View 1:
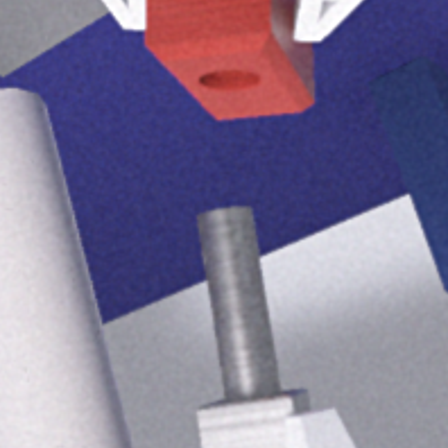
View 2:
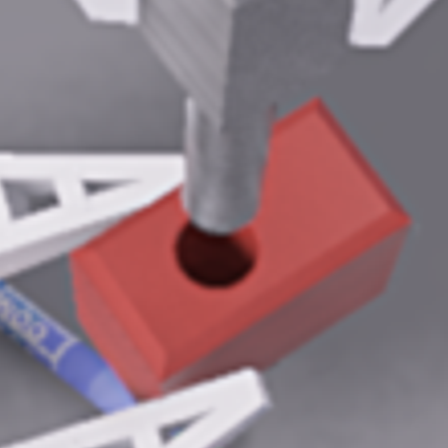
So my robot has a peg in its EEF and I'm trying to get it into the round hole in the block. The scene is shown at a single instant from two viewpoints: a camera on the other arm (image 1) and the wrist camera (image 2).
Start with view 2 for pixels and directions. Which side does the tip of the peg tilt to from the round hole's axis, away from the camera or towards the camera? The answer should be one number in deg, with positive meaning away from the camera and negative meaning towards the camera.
-9
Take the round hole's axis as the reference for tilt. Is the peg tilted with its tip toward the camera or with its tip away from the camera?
It's tilted 9° with its tip toward the camera.
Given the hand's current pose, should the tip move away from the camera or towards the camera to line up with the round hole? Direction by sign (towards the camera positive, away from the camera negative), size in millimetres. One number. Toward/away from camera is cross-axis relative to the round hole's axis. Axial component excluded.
-1.4
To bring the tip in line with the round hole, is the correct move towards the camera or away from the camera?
away
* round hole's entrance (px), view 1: (229, 81)
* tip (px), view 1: (224, 212)
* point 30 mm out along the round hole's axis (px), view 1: (233, 262)
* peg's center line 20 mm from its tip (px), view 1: (244, 339)
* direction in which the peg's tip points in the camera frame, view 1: [-0.15, -0.97, 0.19]
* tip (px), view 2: (222, 195)
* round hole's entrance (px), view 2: (216, 248)
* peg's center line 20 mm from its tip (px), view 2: (233, 97)
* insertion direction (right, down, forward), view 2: [0.00, 0.33, 0.95]
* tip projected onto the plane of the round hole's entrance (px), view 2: (215, 259)
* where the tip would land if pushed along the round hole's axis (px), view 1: (222, 80)
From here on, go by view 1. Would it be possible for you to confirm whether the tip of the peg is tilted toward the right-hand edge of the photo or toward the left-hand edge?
It is tilted toward the left-hand edge.
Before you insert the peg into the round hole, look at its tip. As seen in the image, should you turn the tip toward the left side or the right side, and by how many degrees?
The right side, 8 degrees
